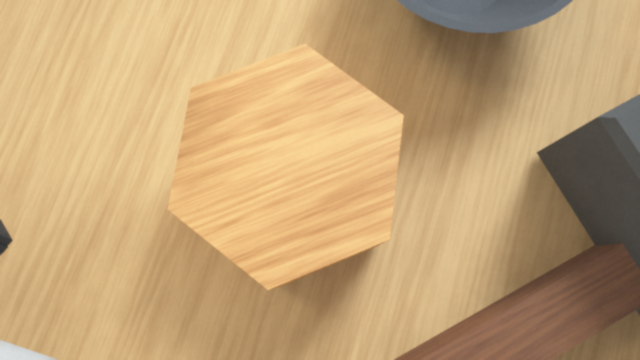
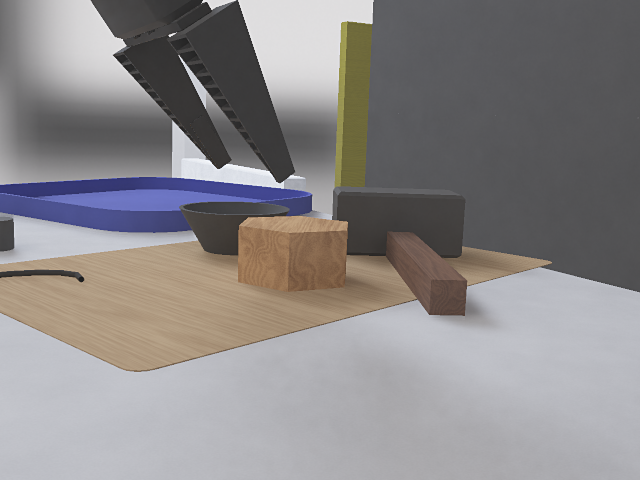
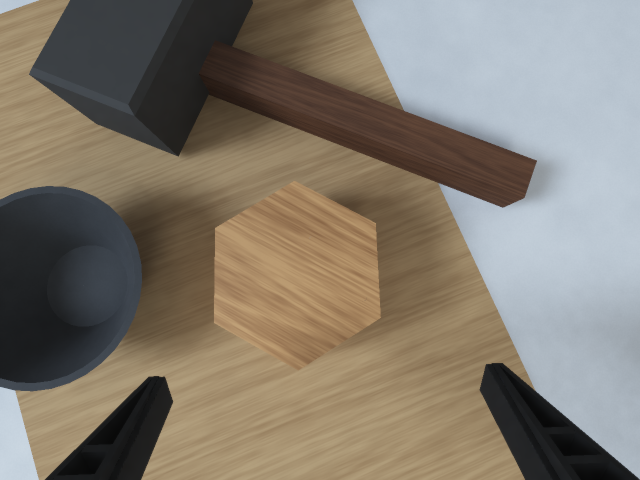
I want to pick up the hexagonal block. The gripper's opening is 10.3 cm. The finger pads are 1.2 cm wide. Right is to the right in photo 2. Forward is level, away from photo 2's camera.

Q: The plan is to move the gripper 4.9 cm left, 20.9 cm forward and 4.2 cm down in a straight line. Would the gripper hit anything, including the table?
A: No.
